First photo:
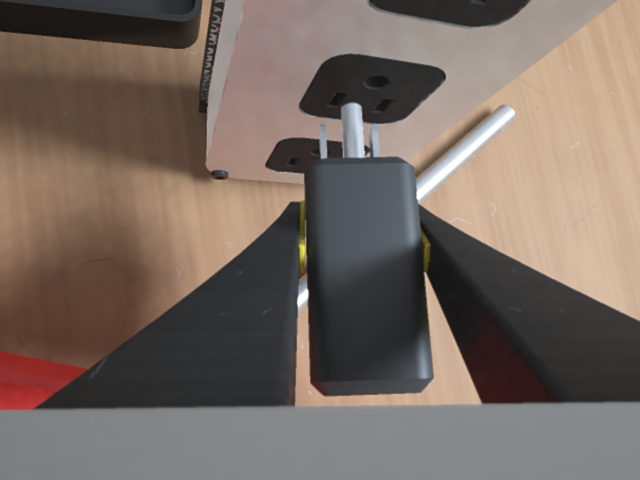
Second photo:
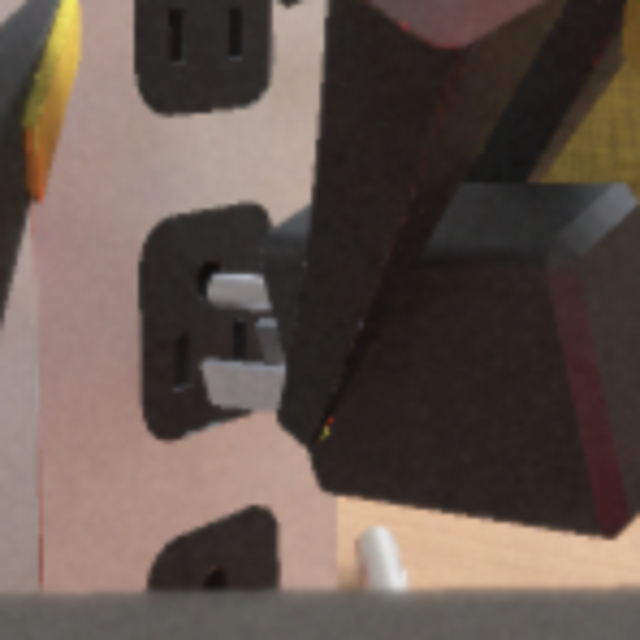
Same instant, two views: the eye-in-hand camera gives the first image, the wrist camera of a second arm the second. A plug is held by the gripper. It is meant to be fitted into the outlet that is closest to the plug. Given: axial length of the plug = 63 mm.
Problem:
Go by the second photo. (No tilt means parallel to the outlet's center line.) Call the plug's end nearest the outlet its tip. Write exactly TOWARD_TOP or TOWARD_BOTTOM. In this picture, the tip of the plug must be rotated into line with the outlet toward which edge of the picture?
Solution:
TOWARD_TOP
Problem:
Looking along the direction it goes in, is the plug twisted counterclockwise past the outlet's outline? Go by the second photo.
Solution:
Yes.
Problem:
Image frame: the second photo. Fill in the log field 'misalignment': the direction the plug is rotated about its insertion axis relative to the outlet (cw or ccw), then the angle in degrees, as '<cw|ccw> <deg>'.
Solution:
ccw 15
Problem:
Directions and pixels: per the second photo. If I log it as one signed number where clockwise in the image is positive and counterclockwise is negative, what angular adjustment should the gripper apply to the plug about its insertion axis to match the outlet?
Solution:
15°
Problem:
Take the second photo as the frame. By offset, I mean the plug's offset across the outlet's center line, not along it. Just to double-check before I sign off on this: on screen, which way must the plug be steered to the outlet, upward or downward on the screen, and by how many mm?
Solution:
Upward, 1.0 mm
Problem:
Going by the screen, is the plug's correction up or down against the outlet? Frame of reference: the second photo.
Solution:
The correction is up on the screen.
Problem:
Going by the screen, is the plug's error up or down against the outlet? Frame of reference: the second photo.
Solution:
The error is down on the screen.
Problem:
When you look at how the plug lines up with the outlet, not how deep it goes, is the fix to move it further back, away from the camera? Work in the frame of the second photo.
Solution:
Yes
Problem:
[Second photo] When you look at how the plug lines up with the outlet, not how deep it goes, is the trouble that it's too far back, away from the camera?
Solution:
No
